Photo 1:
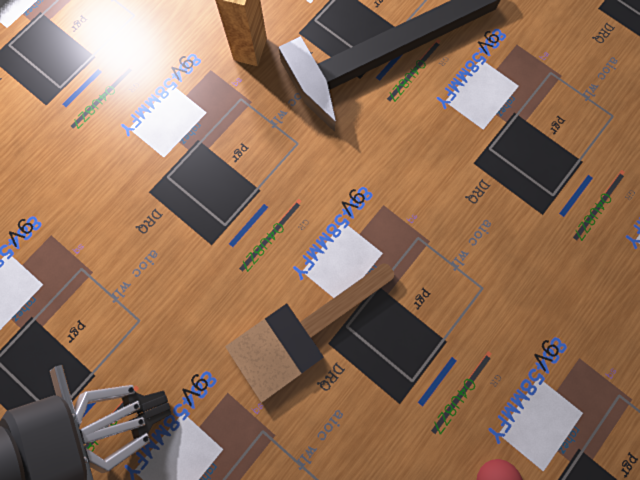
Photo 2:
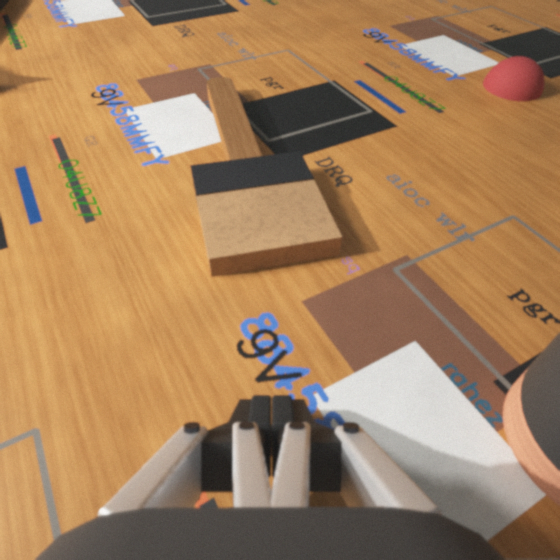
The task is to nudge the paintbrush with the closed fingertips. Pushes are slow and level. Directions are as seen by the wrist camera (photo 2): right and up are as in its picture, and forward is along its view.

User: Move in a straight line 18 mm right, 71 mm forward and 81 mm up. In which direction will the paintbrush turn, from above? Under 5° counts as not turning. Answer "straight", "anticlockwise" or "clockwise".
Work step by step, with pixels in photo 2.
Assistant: The push goes from [271, 418] to [309, 214].
In photo 2, it goes mostly up.
The center of mass is at [249, 174].
The push's line passes right of the center of mass.
Pushing up, right of the center of mass, turns it counterclockwise.
Answer: anticlockwise

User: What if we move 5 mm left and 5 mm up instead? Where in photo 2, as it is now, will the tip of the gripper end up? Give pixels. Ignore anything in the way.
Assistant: [256, 405]
